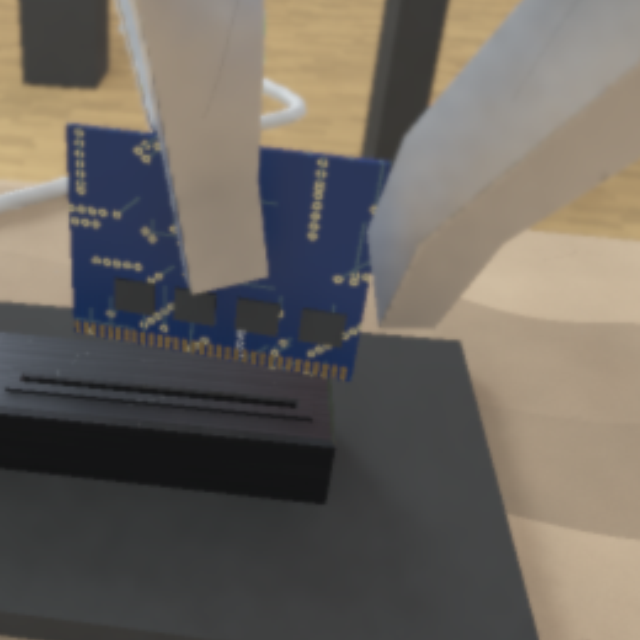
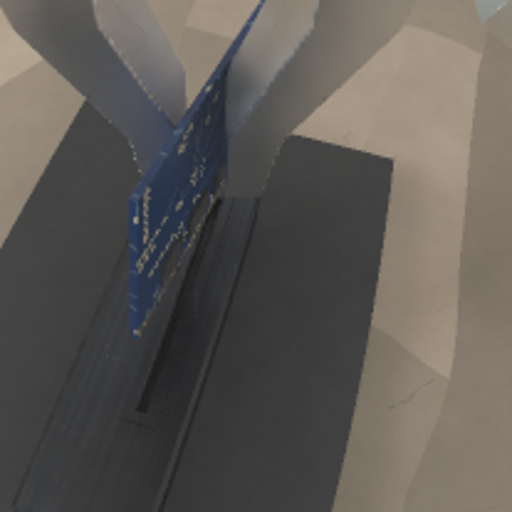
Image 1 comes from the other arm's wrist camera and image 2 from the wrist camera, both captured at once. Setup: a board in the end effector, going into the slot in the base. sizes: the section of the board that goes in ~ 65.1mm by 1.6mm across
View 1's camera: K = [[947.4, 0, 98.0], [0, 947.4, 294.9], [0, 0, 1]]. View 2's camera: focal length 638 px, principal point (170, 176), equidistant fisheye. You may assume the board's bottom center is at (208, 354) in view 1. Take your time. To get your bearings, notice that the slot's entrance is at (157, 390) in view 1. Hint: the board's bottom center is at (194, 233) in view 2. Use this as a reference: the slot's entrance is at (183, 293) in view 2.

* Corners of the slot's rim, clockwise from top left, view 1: (26, 374), (293, 400), (294, 406), (24, 380)
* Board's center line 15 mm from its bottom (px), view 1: (211, 302)
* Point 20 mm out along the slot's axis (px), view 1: (159, 321)
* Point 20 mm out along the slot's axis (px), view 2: (185, 252)
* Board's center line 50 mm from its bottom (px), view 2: (214, 90)
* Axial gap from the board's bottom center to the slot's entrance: 11 mm
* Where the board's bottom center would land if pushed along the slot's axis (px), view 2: (192, 256)
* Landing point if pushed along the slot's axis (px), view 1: (205, 392)
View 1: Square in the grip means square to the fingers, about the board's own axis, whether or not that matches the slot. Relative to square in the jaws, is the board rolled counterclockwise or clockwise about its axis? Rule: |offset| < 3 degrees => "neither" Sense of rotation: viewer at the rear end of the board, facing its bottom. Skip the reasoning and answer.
Clockwise
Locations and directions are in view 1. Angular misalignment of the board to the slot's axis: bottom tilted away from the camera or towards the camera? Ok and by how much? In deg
Away, 3 degrees
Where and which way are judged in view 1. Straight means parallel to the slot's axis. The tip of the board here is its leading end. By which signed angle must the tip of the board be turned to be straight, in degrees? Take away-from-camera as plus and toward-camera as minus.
-3°
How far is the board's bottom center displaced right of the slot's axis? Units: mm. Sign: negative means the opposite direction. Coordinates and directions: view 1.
+11
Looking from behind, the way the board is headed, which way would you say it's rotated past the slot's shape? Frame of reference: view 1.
Clockwise.
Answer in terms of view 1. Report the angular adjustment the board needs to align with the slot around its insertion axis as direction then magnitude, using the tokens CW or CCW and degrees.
CCW 8
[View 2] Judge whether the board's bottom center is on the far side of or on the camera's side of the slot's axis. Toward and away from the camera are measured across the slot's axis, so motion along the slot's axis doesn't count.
Far side
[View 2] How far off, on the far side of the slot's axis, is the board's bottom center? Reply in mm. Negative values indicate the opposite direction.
+11
